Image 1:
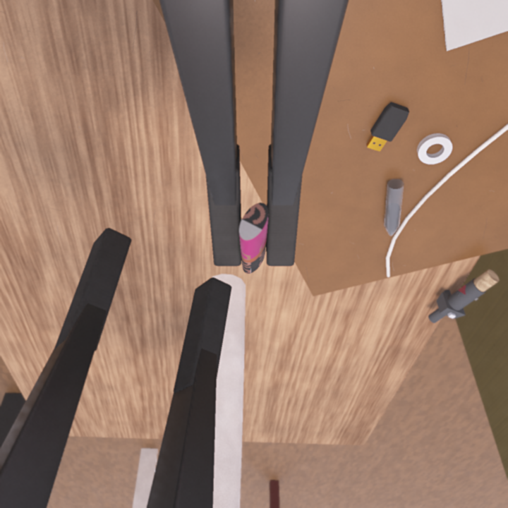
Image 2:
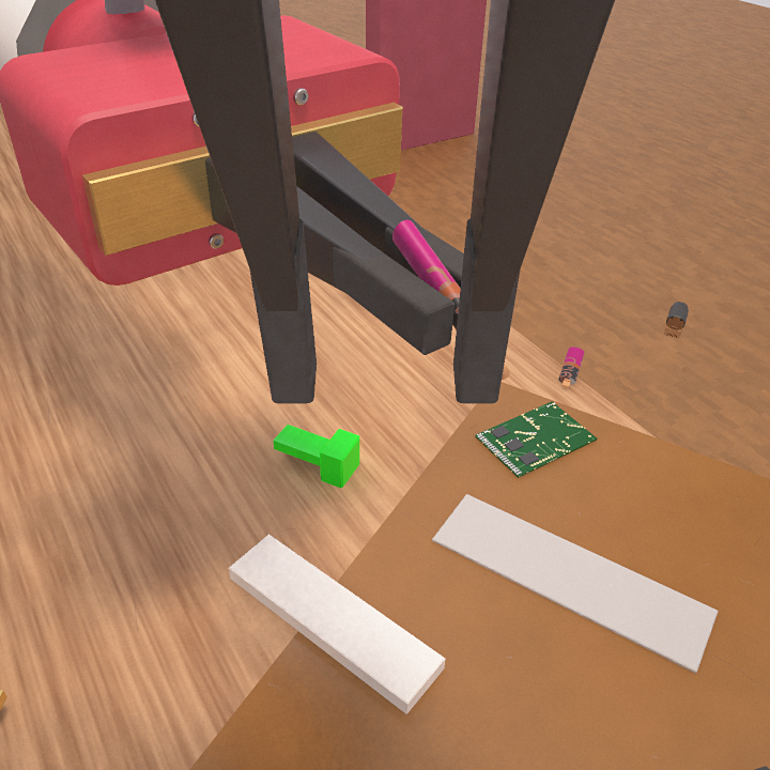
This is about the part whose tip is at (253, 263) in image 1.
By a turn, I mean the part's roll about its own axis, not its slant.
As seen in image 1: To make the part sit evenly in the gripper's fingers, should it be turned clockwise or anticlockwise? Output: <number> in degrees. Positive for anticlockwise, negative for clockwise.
+28.3
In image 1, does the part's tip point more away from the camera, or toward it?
Away
